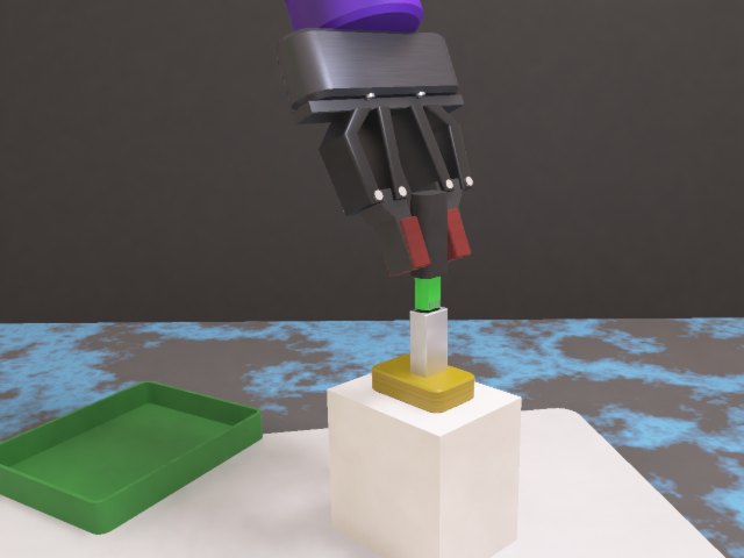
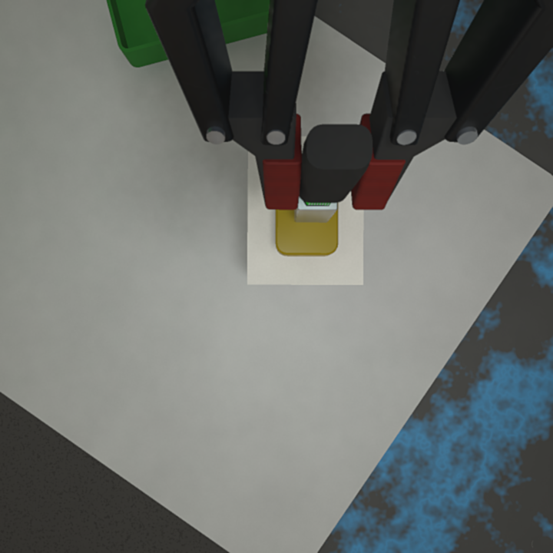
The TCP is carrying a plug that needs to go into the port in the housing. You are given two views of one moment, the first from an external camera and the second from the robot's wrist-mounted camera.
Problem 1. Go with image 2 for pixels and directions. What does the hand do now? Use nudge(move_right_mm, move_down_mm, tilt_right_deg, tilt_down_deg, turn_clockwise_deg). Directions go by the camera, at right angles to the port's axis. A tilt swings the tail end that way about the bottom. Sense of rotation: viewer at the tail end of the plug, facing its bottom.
nudge(-0.1, -0.1, 0, 0, 0)
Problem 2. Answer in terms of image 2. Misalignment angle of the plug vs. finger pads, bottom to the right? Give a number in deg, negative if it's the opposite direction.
0
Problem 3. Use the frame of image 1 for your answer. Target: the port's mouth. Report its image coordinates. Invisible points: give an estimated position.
(428, 309)
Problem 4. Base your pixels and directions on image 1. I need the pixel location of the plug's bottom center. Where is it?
(429, 307)
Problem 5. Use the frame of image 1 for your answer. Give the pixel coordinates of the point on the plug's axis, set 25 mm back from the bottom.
(429, 257)
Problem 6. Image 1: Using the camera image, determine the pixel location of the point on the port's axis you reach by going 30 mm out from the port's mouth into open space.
(428, 249)
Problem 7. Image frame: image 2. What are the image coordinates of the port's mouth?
(317, 196)
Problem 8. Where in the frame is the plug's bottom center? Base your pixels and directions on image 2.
(318, 196)
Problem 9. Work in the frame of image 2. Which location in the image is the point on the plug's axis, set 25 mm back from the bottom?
(325, 179)
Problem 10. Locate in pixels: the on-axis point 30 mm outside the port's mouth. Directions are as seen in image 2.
(326, 175)
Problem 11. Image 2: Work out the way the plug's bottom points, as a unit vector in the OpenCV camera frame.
[0.01, 0.02, 1.00]
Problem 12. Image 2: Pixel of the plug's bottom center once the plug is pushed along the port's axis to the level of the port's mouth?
(317, 196)
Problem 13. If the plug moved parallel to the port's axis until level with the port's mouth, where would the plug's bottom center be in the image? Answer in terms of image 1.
(429, 309)
